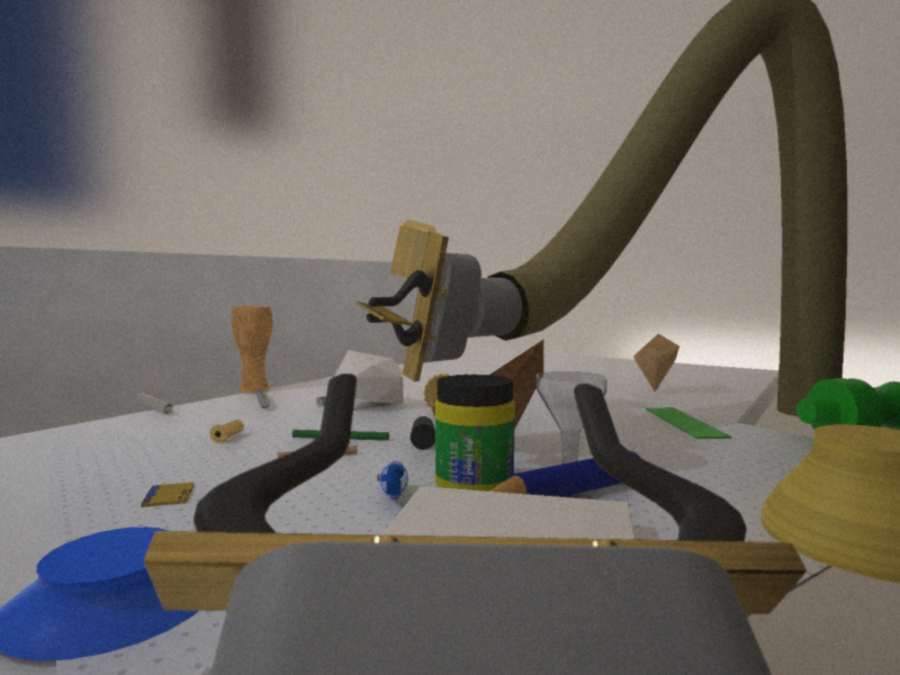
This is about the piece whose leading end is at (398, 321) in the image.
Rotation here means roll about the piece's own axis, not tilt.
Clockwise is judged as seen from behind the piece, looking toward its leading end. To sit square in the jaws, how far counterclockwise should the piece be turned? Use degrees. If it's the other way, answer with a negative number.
-12

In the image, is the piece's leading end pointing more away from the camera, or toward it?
Toward
